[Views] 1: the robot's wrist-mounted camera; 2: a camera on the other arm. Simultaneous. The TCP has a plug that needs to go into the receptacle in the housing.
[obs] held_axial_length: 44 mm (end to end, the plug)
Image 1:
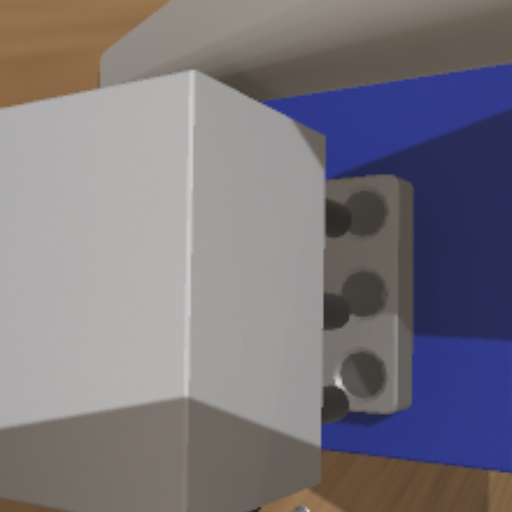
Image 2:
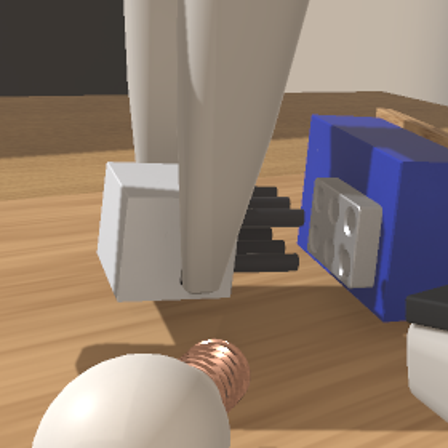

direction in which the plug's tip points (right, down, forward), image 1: [0.57, 0.03, 0.82]
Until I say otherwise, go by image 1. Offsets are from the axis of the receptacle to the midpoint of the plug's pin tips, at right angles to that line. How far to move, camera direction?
2.1 mm away from the camera.
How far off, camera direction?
2.1 mm too close to the camera.
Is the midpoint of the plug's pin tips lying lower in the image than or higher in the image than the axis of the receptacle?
lower
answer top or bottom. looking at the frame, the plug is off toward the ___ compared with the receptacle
bottom
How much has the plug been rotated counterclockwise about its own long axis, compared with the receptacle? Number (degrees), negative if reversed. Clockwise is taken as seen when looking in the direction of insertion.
0
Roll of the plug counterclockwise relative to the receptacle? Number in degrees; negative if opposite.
0
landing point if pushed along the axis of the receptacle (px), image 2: x=335, y=226
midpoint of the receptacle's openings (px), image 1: x=323, y=294
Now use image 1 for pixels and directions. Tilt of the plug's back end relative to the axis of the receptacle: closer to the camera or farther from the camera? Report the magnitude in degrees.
1 degree closer
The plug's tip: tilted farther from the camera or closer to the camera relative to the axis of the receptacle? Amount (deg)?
1 degree farther
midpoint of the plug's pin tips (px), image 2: x=285, y=227
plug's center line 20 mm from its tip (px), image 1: x=214, y=307
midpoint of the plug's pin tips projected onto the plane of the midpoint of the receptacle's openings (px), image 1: x=335, y=311
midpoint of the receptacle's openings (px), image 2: x=331, y=230
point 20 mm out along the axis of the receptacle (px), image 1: x=259, y=291
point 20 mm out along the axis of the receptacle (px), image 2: x=262, y=232
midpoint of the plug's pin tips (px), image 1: x=291, y=311
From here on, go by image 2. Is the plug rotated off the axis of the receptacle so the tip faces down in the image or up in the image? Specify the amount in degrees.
1 degree down
